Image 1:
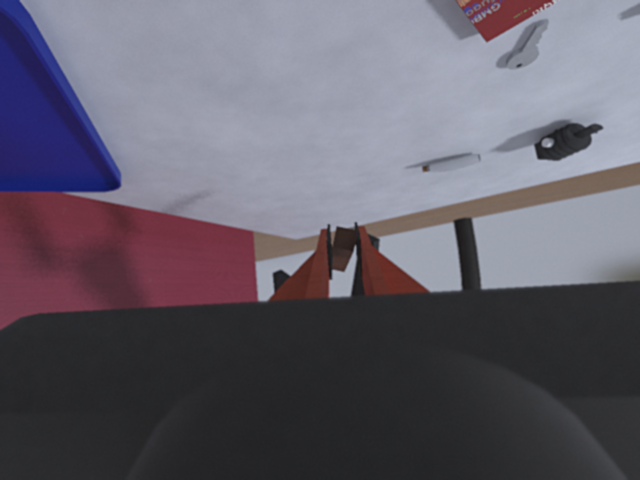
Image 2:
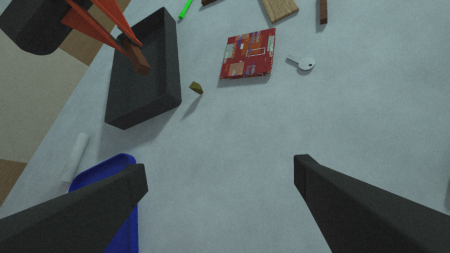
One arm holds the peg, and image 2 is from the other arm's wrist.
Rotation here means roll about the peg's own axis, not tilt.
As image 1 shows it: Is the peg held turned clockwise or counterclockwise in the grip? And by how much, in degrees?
clockwise, 15 degrees

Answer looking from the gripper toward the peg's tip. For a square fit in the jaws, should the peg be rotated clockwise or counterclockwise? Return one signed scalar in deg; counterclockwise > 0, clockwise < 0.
15

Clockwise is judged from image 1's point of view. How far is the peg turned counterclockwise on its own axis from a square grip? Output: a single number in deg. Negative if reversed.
-15

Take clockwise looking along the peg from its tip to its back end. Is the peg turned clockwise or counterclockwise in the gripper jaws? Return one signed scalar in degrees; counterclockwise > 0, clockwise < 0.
15
